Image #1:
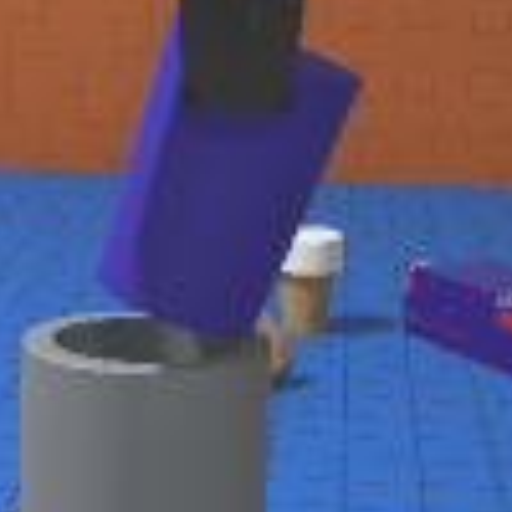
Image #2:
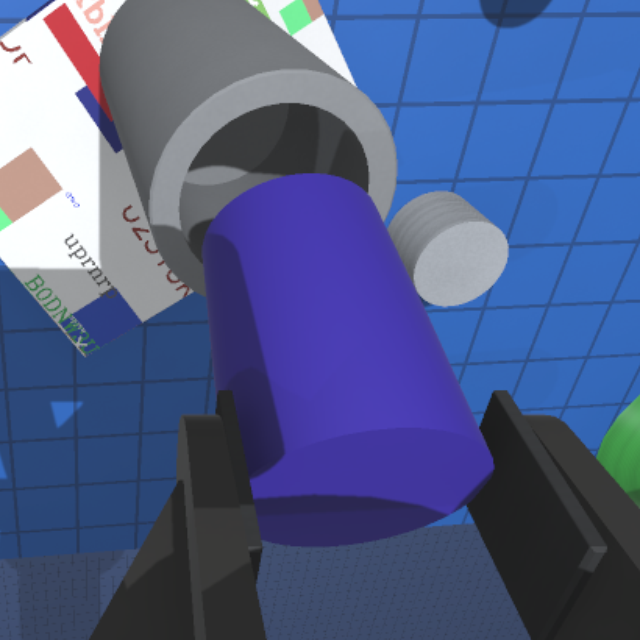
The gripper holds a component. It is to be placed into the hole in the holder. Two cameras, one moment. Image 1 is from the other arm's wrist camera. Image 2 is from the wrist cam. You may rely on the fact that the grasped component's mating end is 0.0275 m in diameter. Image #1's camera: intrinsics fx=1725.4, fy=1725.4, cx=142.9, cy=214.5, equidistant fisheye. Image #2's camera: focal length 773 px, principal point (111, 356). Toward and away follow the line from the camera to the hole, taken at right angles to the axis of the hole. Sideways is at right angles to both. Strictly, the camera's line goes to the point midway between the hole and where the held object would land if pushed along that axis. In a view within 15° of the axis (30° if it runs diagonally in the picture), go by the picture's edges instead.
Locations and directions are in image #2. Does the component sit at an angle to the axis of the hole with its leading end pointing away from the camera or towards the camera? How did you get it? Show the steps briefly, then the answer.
If it were straight, the component would be seen about 33° from end-on
It's seen about 47° from end-on
Its rear end leans 47 - 33 = 14° away from the camera, so its leading end points towards the camera
Answer: Towards

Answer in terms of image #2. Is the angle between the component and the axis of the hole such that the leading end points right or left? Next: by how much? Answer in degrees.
13° right

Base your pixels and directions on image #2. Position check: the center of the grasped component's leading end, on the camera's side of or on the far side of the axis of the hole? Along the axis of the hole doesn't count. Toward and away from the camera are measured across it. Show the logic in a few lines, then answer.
Image #2: leading end at (289, 241), hole at (274, 200)
Image #1: leading end at (175, 300), hole at (147, 339)
Let g be the gap along the axis, d the offset away from image #2's camera, and s the offset to the right in image #2
s ≈ -1.5 mm
In image #2 it looks 6.2 mm out along the axis: 0.49 g + 0.87 d + 0.01 s = 6.2
In image #1 it looks 5.9 mm out along the axis: 0.97 g + 0.12 d + 0.21 s = 5.9
Solving: g = 5.9 mm, d = 3.8 mm
Answer: Far side
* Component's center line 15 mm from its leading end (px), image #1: (209, 207)
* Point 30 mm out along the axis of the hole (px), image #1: (151, 138)
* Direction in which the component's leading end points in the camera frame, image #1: [-0.33, 0.91, 0.24]
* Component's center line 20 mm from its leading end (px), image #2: (319, 352)
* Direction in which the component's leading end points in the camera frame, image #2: [-0.06, -0.80, 0.60]
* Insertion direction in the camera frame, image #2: [-0.11, -0.57, 0.81]
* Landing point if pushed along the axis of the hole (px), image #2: (277, 224)
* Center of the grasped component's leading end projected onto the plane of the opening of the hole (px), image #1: (174, 338)

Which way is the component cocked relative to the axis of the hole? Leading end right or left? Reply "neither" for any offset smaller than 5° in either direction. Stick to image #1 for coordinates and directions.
Left

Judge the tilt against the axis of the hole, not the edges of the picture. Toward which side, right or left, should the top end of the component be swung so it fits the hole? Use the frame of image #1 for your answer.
left

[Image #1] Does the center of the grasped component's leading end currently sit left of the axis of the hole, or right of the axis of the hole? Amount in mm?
4.0 mm right

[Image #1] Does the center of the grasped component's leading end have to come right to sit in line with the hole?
No
